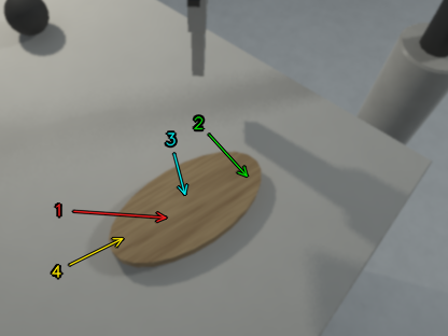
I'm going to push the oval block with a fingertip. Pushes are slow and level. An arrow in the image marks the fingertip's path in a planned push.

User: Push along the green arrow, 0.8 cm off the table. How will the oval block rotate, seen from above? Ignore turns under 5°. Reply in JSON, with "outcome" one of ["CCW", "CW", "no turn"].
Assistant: {"outcome": "CW"}
